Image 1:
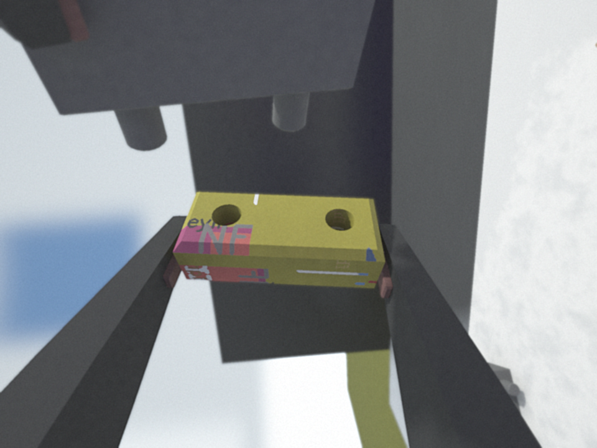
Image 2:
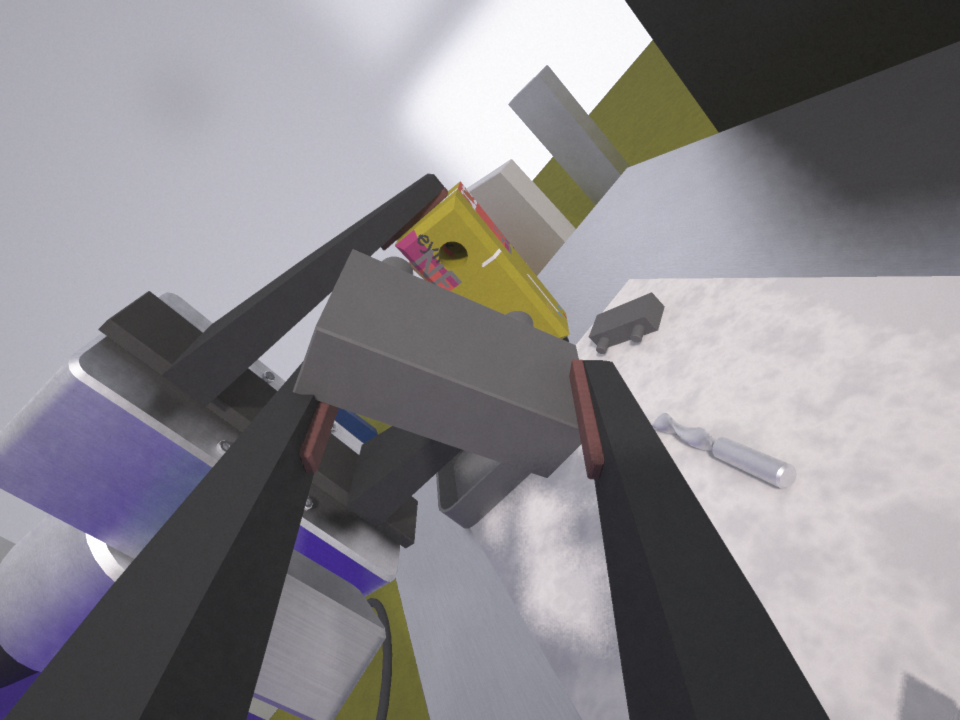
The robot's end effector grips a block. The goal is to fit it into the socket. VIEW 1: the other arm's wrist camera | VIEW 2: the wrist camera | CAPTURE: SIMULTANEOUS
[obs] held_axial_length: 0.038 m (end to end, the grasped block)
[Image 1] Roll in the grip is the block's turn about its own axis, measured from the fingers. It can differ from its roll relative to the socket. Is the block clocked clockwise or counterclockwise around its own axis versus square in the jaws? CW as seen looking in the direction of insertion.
Clockwise

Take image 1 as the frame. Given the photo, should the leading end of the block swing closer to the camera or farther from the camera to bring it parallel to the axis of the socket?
Closer

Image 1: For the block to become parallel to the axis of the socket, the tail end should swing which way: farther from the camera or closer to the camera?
Farther

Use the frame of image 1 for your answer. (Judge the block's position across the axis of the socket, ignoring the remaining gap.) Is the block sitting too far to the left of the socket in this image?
Yes

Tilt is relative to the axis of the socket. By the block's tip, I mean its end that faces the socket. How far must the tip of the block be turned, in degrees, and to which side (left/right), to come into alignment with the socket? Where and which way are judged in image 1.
5 degrees, right

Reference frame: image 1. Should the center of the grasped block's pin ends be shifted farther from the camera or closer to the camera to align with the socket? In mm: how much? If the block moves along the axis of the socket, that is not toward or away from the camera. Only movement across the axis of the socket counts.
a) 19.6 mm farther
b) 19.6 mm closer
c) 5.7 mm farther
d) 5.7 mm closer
d

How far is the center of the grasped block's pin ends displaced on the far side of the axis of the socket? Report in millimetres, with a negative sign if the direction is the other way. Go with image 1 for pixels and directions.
5.7

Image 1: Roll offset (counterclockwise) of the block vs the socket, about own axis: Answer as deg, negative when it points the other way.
24

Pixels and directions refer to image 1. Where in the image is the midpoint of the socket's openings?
(283, 217)

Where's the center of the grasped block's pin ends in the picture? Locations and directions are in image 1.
(223, 131)

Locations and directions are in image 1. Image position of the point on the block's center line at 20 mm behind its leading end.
(214, 35)

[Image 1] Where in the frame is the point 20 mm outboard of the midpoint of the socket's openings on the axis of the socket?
(281, 159)

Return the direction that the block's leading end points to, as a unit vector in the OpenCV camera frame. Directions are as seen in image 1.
[-0.10, 0.65, 0.76]

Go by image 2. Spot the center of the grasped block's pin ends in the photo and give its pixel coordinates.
(458, 297)

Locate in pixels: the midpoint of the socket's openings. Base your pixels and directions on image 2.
(488, 295)

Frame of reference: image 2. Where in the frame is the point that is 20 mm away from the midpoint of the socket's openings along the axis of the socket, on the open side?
(484, 331)

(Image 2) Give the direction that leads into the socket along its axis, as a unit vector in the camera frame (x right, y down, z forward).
[0.07, -0.57, 0.82]

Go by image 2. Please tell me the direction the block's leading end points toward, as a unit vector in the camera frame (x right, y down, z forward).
[0.03, -0.64, 0.77]

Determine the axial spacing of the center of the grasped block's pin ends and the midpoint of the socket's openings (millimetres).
25.0 mm

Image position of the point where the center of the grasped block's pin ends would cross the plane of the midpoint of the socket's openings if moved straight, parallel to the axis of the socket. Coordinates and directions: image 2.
(467, 256)

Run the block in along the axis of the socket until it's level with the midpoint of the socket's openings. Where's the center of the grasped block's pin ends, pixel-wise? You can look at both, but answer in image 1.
(237, 207)
